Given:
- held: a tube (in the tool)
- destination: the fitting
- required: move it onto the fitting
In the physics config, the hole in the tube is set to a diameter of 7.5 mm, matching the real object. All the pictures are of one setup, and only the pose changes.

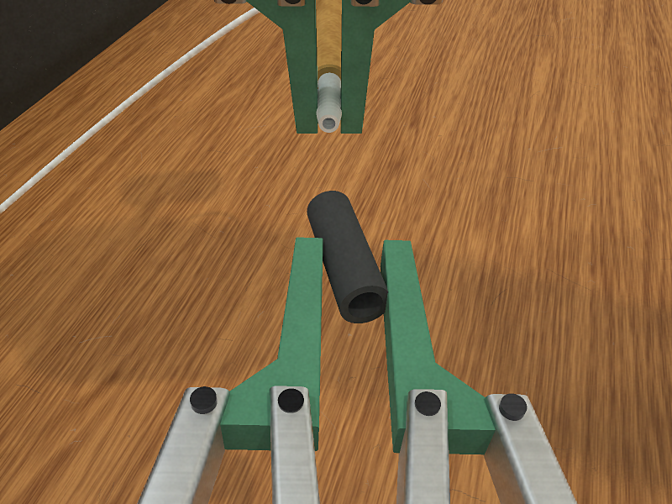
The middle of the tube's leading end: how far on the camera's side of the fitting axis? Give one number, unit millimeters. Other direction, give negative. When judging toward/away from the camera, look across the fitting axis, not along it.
-9
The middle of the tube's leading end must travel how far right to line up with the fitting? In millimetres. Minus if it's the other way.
0
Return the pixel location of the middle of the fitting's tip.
(328, 123)
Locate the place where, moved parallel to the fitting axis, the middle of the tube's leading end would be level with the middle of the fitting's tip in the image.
(329, 152)
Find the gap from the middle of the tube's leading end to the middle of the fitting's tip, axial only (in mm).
26 mm

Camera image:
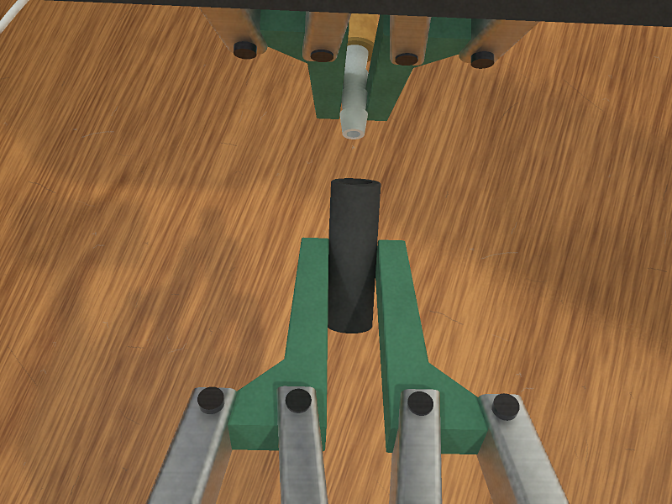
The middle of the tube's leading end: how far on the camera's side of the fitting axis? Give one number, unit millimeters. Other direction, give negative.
12
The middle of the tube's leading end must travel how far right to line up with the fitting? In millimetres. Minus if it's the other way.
-1
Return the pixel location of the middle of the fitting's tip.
(353, 134)
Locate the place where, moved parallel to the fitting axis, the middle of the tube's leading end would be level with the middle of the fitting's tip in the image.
(357, 110)
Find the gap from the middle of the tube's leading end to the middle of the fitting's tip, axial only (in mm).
18 mm

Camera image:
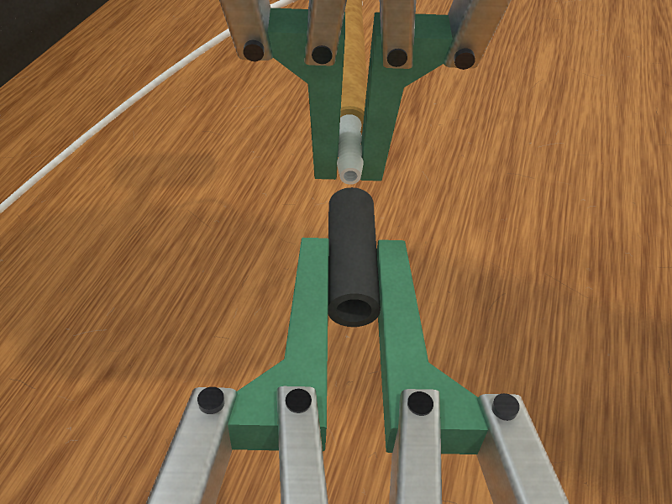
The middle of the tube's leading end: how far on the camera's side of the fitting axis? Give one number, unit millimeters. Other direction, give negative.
0
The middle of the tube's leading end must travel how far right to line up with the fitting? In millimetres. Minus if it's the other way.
0
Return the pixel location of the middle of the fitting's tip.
(350, 176)
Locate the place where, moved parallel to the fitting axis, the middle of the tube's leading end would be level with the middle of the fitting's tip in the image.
(350, 176)
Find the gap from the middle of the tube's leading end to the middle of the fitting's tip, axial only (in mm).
11 mm

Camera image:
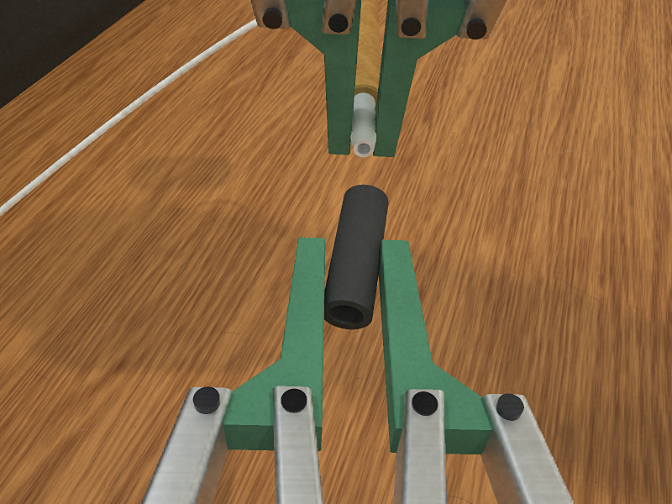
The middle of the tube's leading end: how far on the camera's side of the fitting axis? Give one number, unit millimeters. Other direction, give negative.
-2
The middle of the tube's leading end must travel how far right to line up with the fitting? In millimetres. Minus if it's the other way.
0
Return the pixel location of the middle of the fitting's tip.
(363, 148)
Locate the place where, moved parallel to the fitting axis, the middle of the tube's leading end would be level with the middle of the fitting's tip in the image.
(365, 153)
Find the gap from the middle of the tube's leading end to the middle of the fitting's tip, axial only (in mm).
20 mm

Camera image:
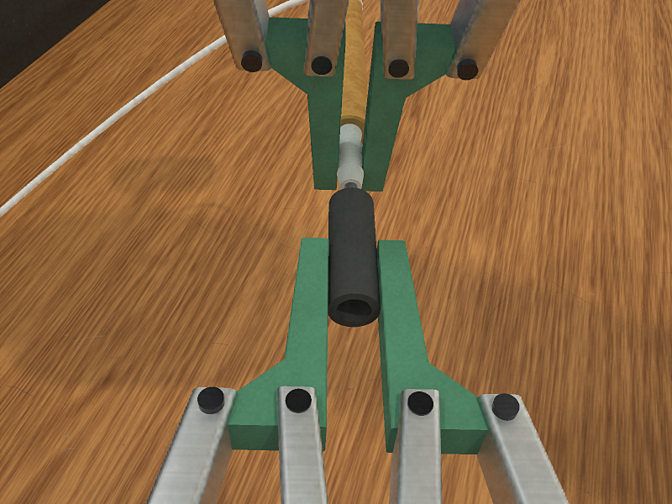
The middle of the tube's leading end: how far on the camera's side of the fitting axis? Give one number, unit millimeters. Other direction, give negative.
0
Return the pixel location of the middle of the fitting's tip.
(350, 187)
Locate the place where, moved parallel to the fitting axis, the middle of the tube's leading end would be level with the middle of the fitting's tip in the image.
(350, 187)
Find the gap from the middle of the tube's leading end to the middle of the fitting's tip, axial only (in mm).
7 mm

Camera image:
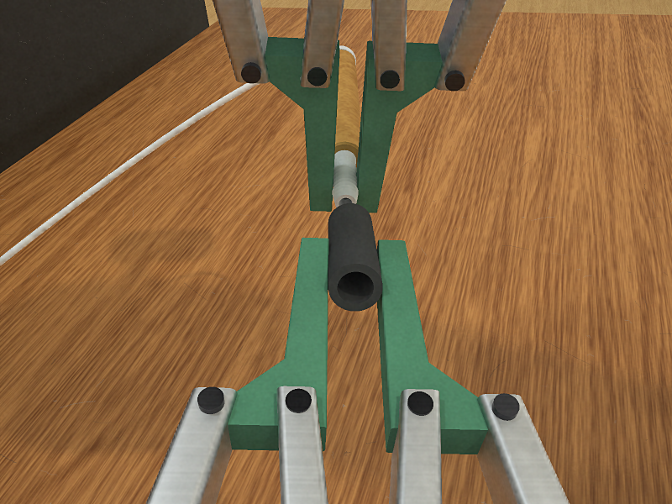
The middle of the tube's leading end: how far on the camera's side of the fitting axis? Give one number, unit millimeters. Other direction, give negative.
-1
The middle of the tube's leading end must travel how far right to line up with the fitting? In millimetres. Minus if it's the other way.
-1
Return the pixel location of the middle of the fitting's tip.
(345, 203)
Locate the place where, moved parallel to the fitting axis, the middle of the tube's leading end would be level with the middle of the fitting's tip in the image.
(349, 207)
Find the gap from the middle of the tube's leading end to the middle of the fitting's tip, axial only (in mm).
7 mm

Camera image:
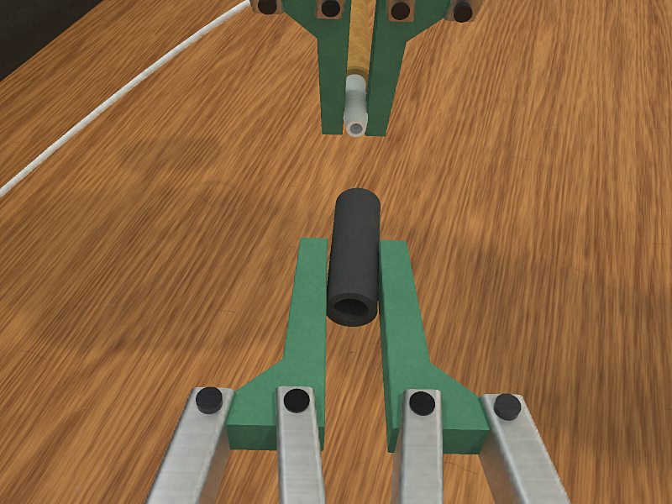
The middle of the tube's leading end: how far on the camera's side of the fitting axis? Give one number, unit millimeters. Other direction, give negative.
-3
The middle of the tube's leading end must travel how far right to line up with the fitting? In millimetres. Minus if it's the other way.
0
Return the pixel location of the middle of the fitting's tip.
(356, 128)
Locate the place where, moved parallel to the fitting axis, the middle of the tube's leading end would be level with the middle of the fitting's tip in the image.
(355, 136)
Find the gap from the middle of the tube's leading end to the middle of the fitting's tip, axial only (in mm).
29 mm

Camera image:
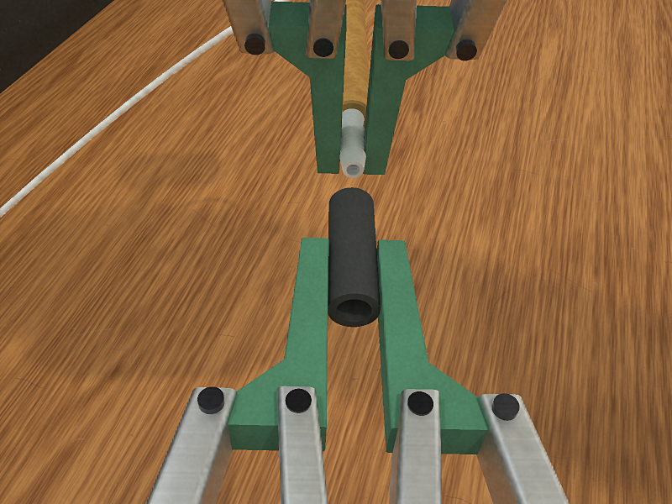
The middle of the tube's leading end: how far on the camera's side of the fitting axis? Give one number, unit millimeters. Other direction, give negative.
-1
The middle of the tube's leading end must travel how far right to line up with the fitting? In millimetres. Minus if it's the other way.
1
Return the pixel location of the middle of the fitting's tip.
(353, 169)
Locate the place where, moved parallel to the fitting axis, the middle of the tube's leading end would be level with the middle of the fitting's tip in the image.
(350, 173)
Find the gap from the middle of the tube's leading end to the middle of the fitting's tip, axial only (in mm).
12 mm
